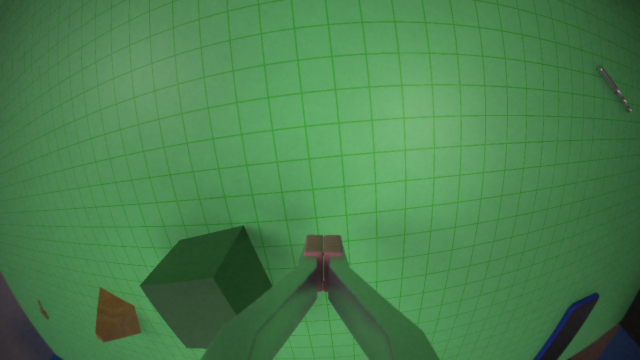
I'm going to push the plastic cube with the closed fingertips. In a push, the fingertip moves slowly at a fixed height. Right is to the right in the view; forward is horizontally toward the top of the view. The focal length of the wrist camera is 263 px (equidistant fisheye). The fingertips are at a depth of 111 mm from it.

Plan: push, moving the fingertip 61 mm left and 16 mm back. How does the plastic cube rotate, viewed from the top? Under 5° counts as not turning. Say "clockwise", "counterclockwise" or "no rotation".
counterclockwise

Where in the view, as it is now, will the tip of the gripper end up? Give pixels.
(201, 273)

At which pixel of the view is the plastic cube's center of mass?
(212, 289)

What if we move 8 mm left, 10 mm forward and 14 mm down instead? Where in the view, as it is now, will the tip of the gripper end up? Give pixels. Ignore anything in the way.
(307, 220)

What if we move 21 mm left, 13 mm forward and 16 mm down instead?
(279, 210)

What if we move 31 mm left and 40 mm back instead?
(264, 313)

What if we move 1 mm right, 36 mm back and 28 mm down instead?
(325, 278)

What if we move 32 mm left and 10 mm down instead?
(257, 240)
